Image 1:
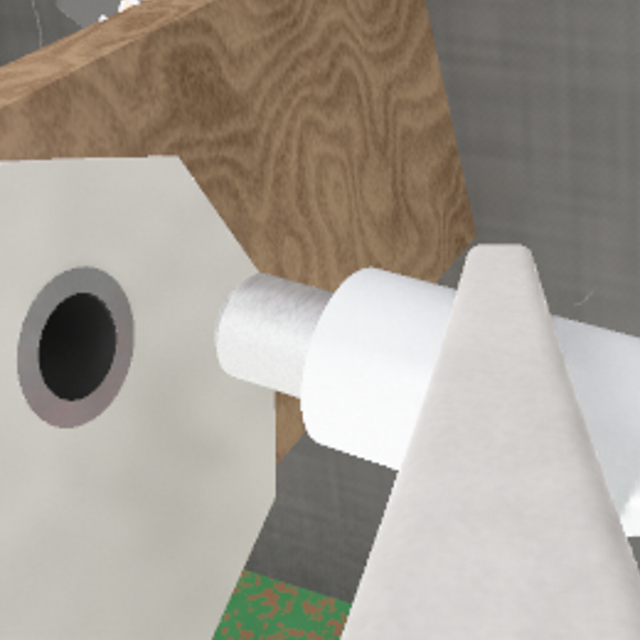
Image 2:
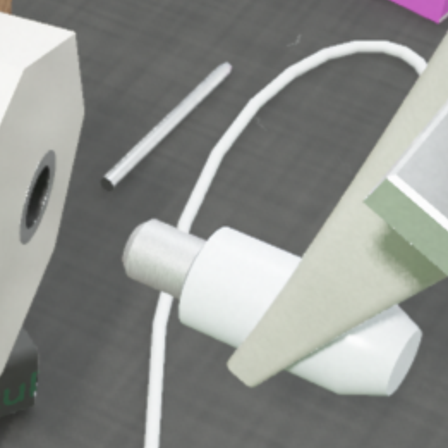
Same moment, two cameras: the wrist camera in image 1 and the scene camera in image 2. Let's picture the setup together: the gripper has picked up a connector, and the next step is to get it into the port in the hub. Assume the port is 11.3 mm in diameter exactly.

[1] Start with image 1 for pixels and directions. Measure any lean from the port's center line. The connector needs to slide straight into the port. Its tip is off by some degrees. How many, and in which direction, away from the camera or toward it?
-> 4.6 degrees, toward the camera.
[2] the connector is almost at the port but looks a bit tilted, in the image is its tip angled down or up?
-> its tip is angled up.
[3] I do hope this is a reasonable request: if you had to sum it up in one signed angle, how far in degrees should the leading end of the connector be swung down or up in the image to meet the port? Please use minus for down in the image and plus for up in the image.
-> -11.1°
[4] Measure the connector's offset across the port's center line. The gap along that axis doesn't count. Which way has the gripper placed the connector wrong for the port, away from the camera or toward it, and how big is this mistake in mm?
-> Away from the camera, 3.8 mm.
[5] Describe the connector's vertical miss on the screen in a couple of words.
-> Too far up
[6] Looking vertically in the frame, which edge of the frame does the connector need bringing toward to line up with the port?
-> The bottom edge
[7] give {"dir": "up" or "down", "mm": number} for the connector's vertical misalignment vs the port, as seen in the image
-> {"dir": "up", "mm": 3.7}
